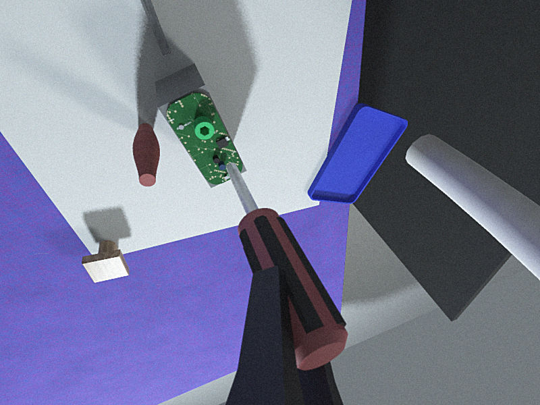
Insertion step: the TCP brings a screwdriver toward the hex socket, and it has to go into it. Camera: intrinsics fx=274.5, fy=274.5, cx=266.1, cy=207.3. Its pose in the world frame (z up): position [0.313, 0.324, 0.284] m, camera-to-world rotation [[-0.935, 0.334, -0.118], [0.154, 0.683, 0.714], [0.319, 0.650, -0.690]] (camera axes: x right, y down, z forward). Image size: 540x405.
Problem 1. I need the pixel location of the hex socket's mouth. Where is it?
[204, 130]
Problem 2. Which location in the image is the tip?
[230, 166]
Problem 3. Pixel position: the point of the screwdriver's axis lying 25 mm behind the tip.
[240, 185]
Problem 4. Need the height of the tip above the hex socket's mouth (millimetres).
48
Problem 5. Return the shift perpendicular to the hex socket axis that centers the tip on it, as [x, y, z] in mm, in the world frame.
[8.9, -7.5, 0.0]
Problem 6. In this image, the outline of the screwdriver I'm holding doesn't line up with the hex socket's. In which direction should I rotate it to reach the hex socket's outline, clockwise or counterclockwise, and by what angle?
Clockwise, 11.8°.
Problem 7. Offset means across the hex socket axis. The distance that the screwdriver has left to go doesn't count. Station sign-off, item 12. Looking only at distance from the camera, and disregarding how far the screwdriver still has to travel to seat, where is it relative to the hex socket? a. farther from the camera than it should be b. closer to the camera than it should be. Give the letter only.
a
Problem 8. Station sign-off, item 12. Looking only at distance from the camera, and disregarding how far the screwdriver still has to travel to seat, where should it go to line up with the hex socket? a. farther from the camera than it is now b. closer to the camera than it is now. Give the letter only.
b
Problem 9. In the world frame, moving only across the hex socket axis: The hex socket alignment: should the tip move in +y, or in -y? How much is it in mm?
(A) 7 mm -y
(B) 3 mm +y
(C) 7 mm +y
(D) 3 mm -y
A
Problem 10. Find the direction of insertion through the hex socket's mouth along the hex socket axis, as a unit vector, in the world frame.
[0.00, 0.00, -1.00]
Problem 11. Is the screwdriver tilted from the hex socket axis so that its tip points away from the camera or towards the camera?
away
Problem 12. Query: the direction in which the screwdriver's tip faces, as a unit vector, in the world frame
[0.03, 0.05, -1.00]
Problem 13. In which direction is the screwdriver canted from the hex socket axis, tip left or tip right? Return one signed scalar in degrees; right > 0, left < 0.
-1.5
